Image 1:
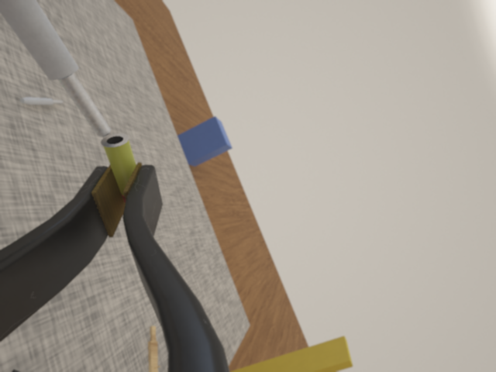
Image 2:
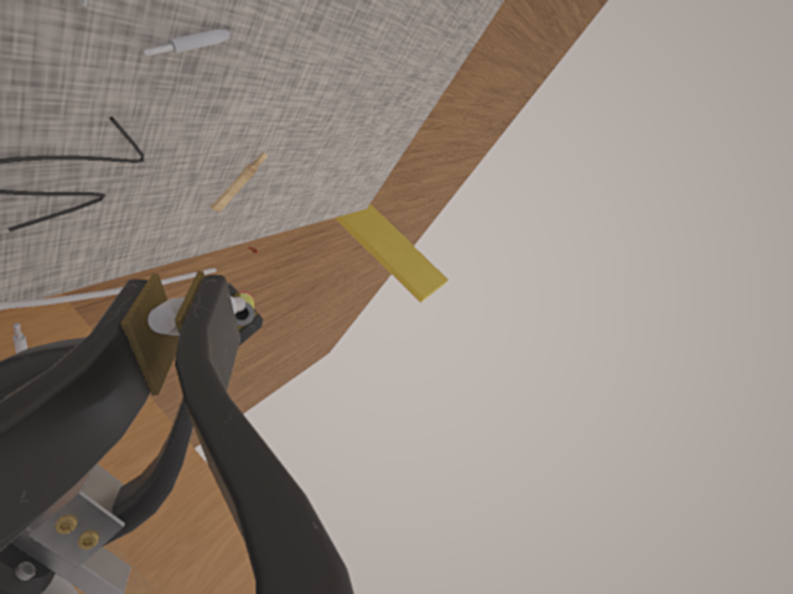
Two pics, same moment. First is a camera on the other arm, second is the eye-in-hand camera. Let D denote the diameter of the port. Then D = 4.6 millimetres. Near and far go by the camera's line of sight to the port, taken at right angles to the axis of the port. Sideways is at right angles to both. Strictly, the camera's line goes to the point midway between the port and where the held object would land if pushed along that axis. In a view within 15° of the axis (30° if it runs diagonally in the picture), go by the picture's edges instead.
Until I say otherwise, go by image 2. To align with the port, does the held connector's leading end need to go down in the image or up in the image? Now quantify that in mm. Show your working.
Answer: Tip at [239, 304], port at [241, 313]
Gap along the axis ≈ 1.2 mm
Pushed straight in, it lands at [239, 303]
Its miss has a component of 10.2 px up in the image
Scale that way ≈ 3.22 px/mm
Offset = 10.2 / 3.22 = 3.2 mm
=> Down, 3.2 mm
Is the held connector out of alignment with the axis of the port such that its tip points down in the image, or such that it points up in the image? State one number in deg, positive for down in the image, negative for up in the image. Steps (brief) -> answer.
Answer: Tip at [239, 304]
50 mm back along its center line: [174, 317]
If it were straight, that would be at [230, 347]
The difference has a component of 32.1 px up in the image
At about 5.11 px/mm, that's 32.1 / 5.11 = 6.3 mm
Its tail end leans asin(6.3 / 50) = 7° that way, so its tip points down in the image
=> 7
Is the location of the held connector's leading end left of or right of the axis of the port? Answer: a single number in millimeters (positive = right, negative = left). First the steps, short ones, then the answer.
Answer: Tip at [239, 304], port at [241, 313]
Gap along the axis ≈ 1.2 mm
Pushed straight in, it lands at [239, 303]
Its miss has a component of 1.8 px left
Scale that way ≈ 3.48 px/mm
Offset = 1.8 / 3.48 = 0.5 mm
=> -0.5
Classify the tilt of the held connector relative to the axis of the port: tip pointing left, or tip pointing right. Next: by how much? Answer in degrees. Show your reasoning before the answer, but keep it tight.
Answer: Tip at [239, 304]
50 mm back along its center line: [174, 317]
If it were straight, that would be at [230, 347]
The difference has a component of 53.7 px left
At about 5.7 px/mm, that's 53.7 / 5.7 = 9.4 mm
Its tail end leans asin(9.4 / 50) = 11° that way, so its tip points right
=> Right, 11°
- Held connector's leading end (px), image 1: [105, 133]
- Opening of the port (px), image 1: [115, 140]
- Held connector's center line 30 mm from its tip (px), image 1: [26, 17]
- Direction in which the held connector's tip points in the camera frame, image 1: [0.19, 0.68, 0.70]
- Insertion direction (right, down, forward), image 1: [-0.02, 0.76, 0.65]
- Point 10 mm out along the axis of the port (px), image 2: [240, 320]
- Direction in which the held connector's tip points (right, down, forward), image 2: [-0.12, -0.03, 0.99]
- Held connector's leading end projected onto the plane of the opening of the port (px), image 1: [106, 137]
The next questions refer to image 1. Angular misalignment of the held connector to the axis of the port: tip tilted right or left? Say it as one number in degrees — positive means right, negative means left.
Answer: 13
